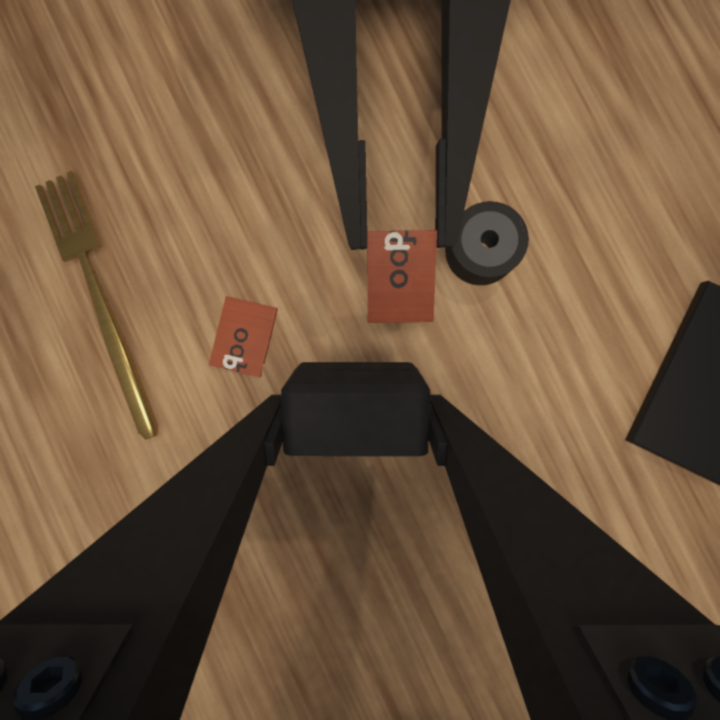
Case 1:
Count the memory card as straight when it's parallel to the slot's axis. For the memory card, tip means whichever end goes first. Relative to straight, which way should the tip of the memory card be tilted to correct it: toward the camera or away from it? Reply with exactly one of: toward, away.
toward

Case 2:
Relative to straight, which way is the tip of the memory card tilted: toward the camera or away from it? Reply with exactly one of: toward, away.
away

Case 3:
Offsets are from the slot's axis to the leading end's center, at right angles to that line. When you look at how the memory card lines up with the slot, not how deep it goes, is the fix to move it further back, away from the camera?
No

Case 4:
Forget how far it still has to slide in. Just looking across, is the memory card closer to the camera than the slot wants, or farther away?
farther away

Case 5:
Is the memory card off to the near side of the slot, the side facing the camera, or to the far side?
far

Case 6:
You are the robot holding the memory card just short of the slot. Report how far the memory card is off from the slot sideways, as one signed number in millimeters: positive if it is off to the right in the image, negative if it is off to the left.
+10.8 mm
